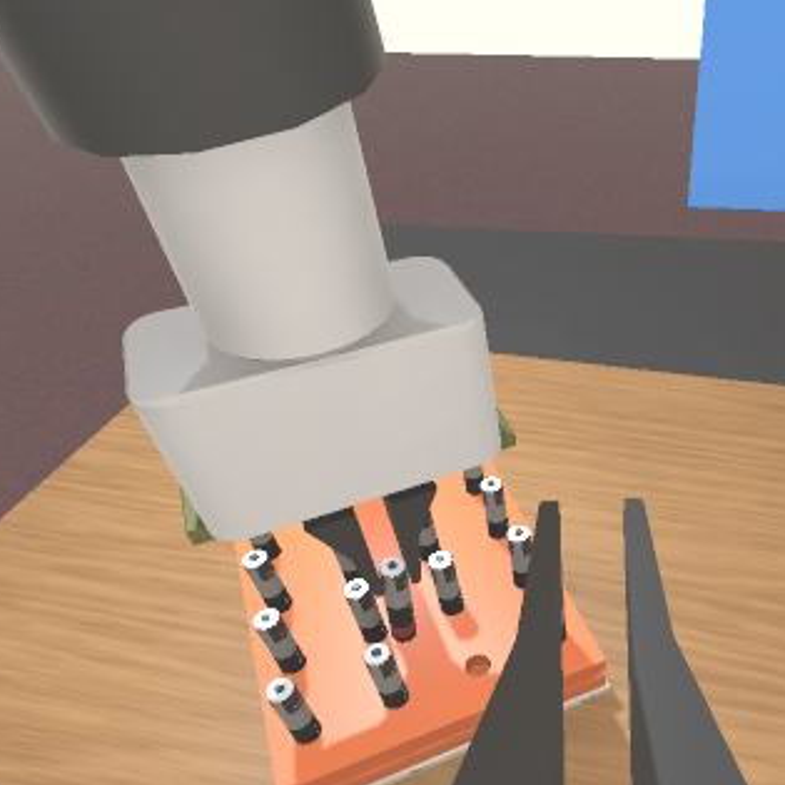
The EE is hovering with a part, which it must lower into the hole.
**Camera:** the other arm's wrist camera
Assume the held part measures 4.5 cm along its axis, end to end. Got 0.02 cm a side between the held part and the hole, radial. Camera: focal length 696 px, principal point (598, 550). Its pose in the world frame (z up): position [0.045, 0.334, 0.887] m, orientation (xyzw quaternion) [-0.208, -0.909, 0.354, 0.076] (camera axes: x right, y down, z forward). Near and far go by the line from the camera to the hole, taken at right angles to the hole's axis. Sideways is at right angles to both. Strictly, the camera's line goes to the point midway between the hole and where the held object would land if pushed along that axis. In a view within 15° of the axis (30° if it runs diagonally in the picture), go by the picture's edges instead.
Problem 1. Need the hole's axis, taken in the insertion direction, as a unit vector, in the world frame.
[0.00, 0.00, -1.00]
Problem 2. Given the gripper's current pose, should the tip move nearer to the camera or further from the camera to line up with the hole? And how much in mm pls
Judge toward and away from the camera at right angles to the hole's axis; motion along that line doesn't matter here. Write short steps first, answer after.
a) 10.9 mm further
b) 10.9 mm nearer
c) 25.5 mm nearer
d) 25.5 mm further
Tip at (404, 632), hole at (477, 665)
Gap along the axis ≈ 3.7 mm
Pushed straight in, it lands at (406, 637)
Its miss has a component of 48.5 px further from the camera
Scale that way ≈ 1.9 px/mm
Offset = 48.5 / 1.9 = 25.5 mm
=> c
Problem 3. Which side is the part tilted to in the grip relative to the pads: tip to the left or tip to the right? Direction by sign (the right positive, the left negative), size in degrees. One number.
-6
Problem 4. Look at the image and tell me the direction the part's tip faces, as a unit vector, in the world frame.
[0.10, -0.06, -0.99]
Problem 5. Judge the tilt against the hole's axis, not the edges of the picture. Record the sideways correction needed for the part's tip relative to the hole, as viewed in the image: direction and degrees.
Right, 6°
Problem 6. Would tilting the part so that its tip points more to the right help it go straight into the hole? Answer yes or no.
yes
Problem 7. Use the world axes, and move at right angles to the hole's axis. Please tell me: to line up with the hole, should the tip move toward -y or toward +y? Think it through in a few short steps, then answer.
Move to the right ≈ 24.9 mm, along [-1.00, 0.06, 0.00]
Move further from the camera ≈ -25.6 mm, along [-0.06, -1.00, 0.00]
y: 24.9 × 0.06 + -25.6 × -1.0 = 27.1 mm
=> +y
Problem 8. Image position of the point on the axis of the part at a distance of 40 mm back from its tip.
(393, 573)
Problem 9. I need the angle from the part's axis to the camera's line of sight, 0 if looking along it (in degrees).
36°
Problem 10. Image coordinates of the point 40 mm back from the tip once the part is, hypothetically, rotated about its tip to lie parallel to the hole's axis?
(381, 572)
